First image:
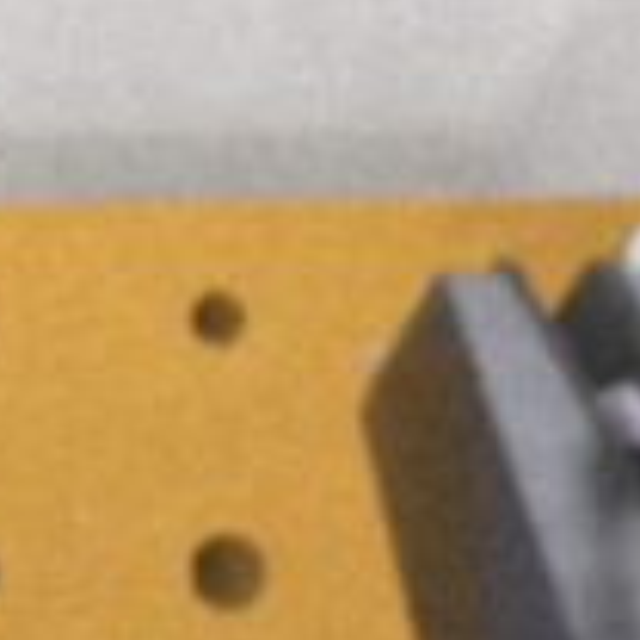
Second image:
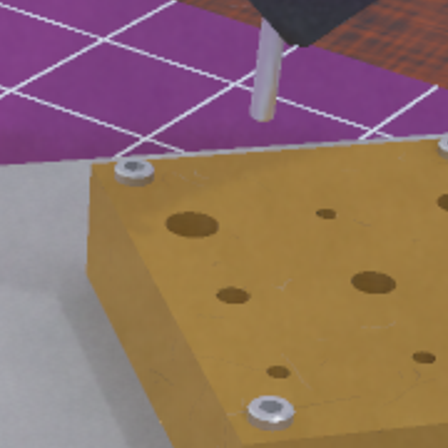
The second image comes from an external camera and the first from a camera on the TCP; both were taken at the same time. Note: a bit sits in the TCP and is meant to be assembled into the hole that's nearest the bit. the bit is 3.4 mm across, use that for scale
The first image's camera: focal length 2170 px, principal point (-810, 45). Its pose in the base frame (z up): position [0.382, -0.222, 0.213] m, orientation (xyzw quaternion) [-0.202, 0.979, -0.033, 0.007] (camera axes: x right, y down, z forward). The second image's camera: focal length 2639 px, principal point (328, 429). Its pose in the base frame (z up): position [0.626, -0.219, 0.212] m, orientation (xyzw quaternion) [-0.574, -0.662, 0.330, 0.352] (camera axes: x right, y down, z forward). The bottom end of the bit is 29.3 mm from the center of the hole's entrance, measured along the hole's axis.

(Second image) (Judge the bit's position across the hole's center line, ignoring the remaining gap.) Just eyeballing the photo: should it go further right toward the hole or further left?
It should go further left.
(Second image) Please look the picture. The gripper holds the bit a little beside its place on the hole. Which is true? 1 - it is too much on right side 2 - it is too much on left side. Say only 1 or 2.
1
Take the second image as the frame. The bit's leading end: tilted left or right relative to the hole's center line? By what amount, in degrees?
left, 3°
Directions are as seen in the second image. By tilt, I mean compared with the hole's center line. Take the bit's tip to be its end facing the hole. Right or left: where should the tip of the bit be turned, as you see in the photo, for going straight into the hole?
right
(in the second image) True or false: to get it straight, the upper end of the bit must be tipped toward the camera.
False
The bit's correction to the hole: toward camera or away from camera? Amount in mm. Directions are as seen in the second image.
Away from camera, 1.1 mm.
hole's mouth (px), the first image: (218, 319)
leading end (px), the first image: (384, 363)
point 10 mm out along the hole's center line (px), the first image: (275, 326)
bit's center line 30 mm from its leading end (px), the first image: (595, 406)
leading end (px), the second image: (261, 116)
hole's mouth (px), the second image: (233, 295)
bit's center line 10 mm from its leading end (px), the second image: (270, 54)
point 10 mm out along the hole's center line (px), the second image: (238, 234)
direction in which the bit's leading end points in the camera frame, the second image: [-0.13, 0.77, 0.63]
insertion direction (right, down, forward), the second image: [-0.09, 0.84, 0.54]
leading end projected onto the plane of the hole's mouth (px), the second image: (246, 300)
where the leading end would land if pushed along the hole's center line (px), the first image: (199, 337)
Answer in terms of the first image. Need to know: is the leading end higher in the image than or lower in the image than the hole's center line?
lower
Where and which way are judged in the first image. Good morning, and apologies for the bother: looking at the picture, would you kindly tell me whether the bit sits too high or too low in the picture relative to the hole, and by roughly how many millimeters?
Too low, by 1.7 mm
